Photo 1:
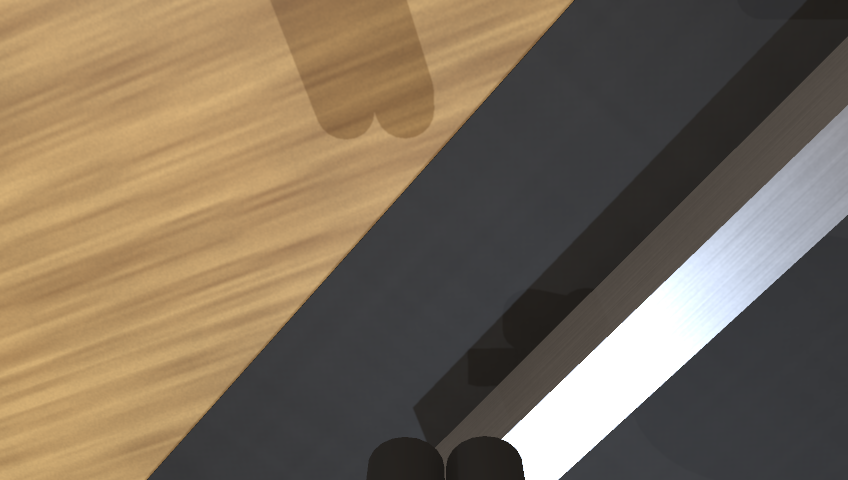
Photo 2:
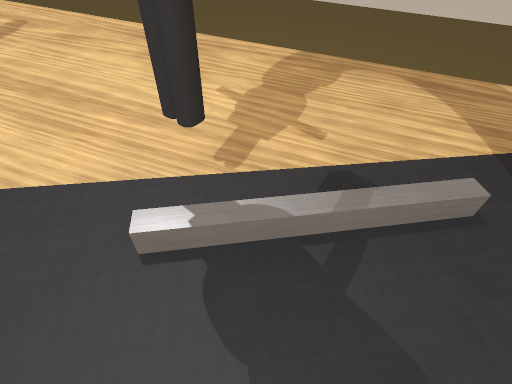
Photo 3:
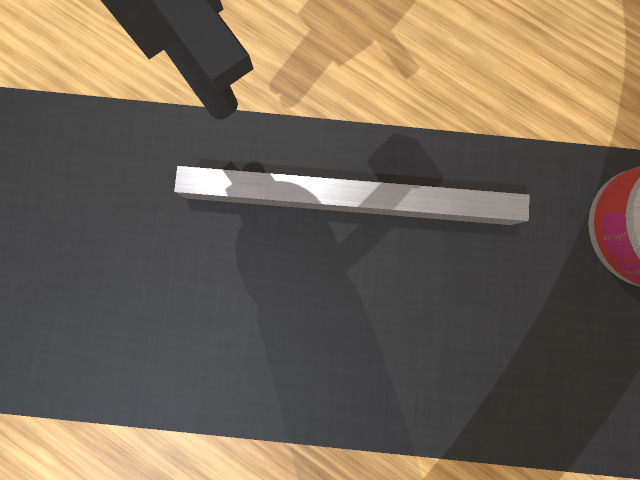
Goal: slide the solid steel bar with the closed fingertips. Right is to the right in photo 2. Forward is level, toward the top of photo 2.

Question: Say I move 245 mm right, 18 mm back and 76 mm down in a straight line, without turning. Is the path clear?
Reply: No
